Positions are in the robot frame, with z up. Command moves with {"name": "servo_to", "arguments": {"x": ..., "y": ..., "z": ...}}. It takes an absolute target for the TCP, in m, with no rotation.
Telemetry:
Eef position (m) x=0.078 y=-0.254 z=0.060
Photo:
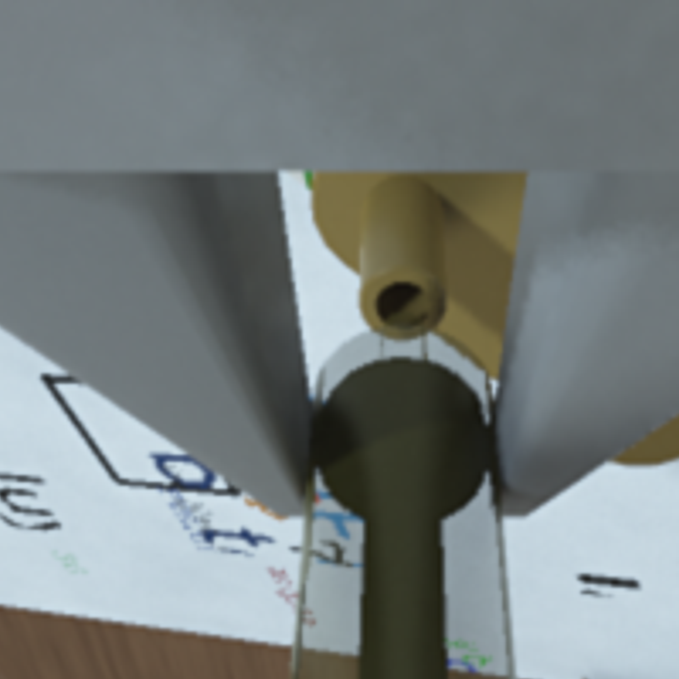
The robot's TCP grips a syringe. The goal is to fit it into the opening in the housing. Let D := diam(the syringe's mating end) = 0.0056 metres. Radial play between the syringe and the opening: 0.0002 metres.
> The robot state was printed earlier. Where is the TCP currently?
x=0.078 y=-0.254 z=0.060
